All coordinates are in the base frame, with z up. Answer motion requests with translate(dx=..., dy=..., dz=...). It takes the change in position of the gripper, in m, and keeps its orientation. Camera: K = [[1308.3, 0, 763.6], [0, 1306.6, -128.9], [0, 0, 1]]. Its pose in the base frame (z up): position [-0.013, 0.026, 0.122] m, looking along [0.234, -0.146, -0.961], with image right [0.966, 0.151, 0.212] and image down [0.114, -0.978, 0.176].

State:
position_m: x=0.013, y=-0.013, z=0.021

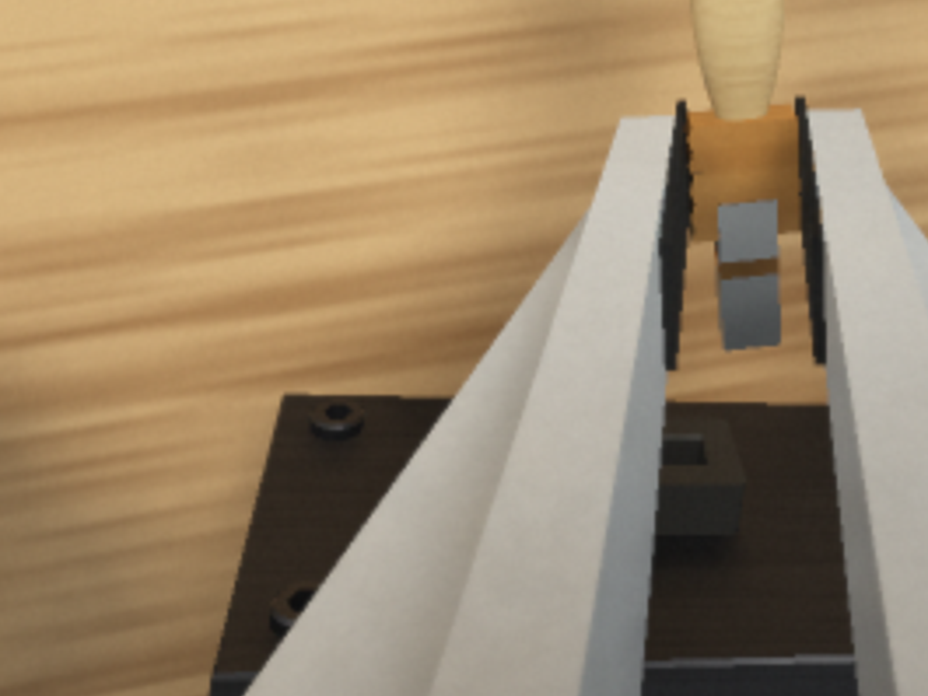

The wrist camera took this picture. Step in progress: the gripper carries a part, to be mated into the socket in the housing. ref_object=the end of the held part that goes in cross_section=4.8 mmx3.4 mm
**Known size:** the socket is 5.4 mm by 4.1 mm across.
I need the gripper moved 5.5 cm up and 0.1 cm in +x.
translate(dx=0.001, dy=0.000, dz=0.055)
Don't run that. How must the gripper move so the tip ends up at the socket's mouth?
translate(dx=-0.003, dy=-0.016, dz=-0.008)
